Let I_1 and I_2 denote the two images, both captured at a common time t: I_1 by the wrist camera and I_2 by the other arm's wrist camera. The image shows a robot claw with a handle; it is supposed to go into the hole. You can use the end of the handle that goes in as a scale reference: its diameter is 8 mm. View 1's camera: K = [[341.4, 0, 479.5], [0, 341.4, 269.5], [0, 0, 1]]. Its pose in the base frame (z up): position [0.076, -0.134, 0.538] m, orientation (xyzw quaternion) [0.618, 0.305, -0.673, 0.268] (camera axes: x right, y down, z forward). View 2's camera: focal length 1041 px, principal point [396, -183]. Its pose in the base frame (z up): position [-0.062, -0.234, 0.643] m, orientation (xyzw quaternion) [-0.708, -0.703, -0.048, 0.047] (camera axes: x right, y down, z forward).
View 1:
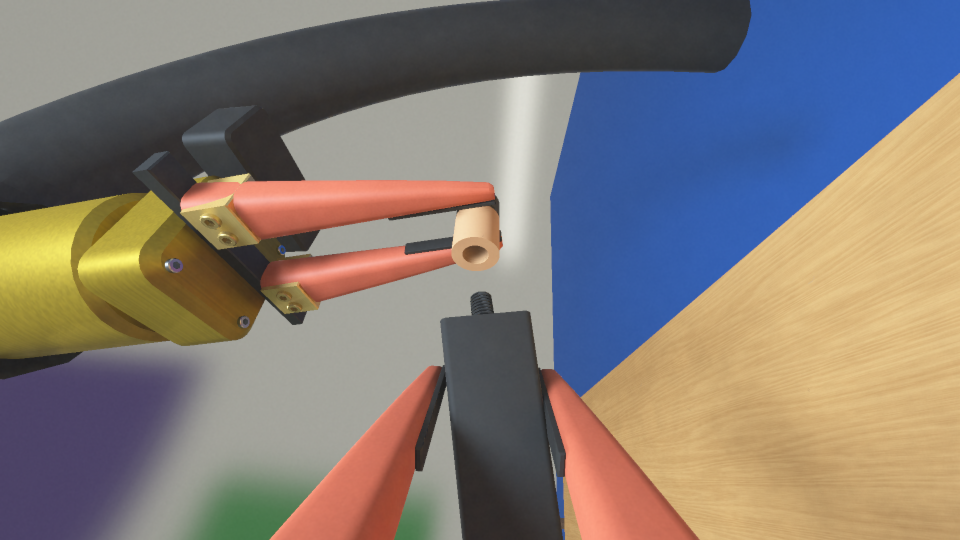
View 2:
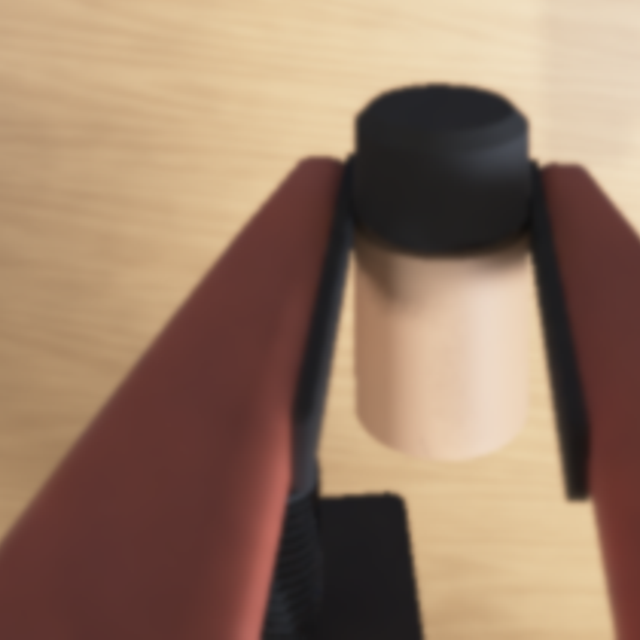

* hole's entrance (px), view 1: [475, 254]
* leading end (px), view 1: [480, 297]
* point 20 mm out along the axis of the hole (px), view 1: [472, 301]
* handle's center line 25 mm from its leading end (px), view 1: [488, 360]
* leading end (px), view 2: [280, 466]
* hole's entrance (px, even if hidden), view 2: [440, 402]
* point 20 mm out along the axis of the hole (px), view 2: [440, 602]
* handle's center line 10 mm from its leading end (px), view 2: [281, 554]
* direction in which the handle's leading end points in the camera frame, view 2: [0.01, -0.98, -0.19]
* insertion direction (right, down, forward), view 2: [0.00, -1.00, -0.05]
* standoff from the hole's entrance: 6.5 mm
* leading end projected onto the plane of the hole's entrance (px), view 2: [279, 400]
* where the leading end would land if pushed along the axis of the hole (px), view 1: [481, 283]
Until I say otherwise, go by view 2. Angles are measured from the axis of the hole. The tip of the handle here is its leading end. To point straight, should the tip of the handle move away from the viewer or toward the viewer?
away
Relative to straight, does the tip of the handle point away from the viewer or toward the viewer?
toward
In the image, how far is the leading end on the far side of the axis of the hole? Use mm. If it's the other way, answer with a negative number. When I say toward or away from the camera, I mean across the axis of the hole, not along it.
+0.8
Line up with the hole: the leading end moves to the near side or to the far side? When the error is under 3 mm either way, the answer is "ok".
ok
